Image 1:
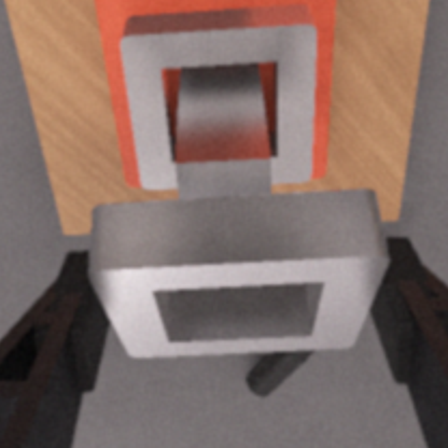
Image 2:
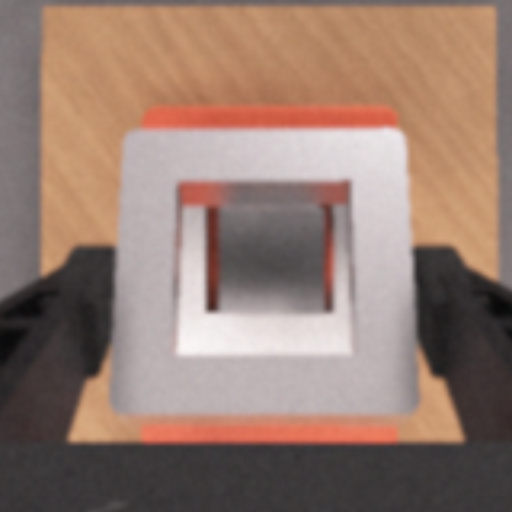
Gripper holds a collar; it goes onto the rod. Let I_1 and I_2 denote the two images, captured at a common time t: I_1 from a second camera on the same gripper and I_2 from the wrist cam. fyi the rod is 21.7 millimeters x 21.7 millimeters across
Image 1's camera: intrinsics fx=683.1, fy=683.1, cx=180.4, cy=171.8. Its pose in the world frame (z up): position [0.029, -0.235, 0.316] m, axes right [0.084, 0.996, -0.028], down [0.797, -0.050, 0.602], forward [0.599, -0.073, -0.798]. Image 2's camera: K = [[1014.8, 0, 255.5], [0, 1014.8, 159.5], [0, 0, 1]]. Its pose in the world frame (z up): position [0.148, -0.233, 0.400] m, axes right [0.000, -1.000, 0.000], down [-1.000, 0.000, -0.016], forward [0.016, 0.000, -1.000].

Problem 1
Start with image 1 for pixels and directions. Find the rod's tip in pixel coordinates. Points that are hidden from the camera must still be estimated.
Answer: (224, 198)
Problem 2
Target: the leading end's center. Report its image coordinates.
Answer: (234, 254)
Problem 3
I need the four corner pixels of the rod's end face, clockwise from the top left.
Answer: (174, 163), (270, 158), (271, 230), (182, 234)
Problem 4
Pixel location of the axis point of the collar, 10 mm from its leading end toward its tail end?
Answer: (237, 300)
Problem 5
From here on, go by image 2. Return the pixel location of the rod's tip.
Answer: (271, 262)
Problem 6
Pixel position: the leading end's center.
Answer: (264, 284)
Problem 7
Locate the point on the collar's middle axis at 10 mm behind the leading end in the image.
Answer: (264, 269)
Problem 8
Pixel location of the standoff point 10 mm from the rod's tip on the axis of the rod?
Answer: (272, 266)
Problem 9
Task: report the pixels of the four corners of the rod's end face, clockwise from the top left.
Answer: (219, 209), (324, 209), (324, 315), (218, 315)
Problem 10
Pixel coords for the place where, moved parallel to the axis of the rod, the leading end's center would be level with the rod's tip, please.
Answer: (263, 273)
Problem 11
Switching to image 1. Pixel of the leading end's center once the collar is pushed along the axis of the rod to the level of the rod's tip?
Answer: (231, 190)
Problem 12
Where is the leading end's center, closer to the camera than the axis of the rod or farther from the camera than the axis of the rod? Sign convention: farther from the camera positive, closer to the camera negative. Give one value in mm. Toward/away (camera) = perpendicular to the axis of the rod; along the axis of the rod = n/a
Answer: -2
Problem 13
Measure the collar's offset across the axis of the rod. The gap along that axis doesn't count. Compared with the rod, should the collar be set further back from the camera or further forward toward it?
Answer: Further back
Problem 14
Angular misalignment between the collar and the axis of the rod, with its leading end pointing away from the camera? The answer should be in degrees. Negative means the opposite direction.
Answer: -22
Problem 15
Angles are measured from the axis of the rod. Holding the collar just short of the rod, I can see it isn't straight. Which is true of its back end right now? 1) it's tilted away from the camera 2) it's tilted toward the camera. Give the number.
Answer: 1
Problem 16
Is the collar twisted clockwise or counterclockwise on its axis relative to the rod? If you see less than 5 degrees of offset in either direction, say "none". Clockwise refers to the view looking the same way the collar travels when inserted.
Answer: none
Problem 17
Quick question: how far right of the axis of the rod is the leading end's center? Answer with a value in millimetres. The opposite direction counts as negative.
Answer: 2
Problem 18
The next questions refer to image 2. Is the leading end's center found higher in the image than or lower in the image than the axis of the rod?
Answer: Lower
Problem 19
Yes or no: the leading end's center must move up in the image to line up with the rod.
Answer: Yes
